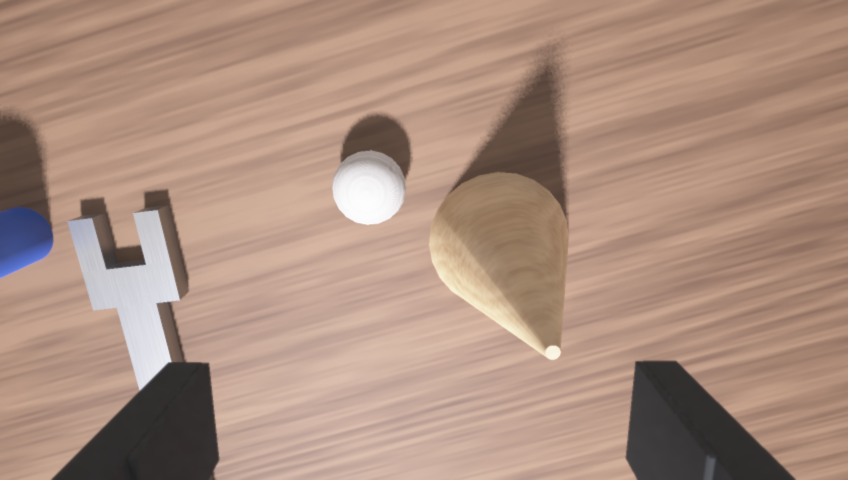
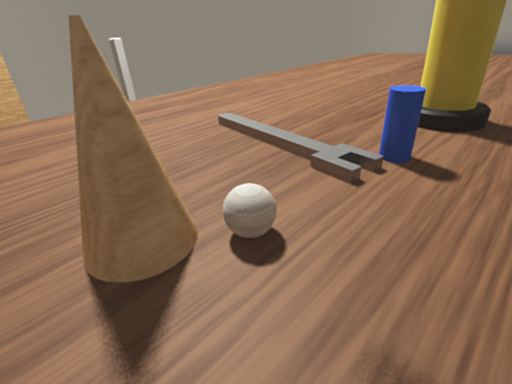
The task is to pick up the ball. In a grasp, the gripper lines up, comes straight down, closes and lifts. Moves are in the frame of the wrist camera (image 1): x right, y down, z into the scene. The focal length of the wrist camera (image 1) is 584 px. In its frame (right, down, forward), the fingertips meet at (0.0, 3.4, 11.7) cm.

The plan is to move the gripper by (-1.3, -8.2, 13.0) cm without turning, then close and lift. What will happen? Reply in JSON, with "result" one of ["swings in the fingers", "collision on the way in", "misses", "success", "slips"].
{"result": "misses"}
